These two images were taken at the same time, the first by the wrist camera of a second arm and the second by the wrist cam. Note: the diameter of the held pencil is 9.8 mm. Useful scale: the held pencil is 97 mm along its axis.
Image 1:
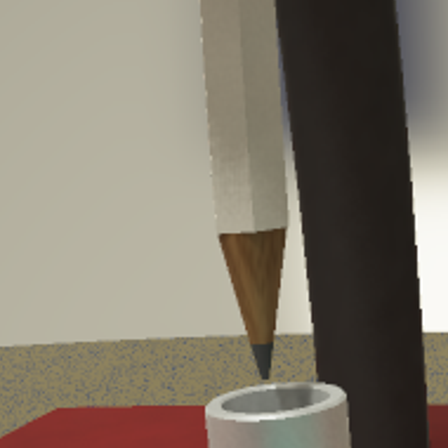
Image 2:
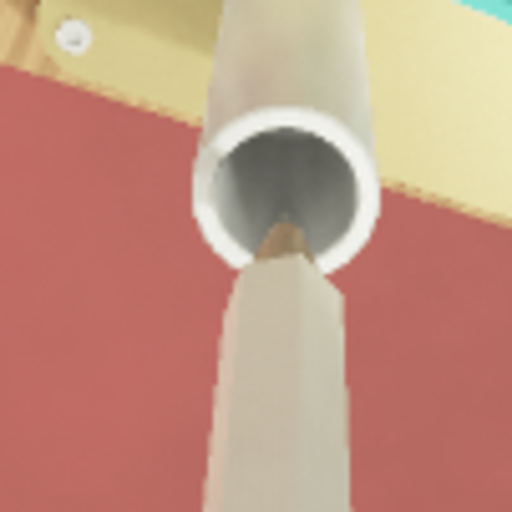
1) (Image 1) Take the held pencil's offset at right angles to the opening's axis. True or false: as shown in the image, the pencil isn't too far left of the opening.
False
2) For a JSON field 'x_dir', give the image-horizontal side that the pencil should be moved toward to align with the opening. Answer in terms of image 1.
right
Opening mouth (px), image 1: (275, 398)
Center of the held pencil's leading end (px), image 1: (265, 378)
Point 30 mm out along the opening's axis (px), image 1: (254, 153)
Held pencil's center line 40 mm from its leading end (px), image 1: (239, 49)
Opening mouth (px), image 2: (285, 196)
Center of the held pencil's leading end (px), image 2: (285, 217)
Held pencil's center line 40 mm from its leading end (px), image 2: (278, 443)
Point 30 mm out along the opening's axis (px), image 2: (280, 346)
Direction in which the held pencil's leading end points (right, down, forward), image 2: [0.06, -0.24, 0.97]
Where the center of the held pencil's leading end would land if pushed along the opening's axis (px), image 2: (286, 206)
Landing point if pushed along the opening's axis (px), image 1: (267, 398)
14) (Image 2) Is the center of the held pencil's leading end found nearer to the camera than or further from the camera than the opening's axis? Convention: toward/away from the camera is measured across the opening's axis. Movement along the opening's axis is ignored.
Further
